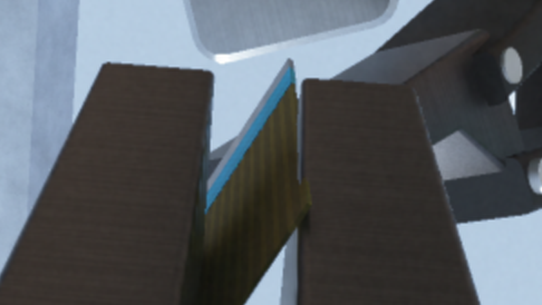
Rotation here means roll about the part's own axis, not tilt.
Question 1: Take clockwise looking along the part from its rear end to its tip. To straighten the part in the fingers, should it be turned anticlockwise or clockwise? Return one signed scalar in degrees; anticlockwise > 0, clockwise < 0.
28.1
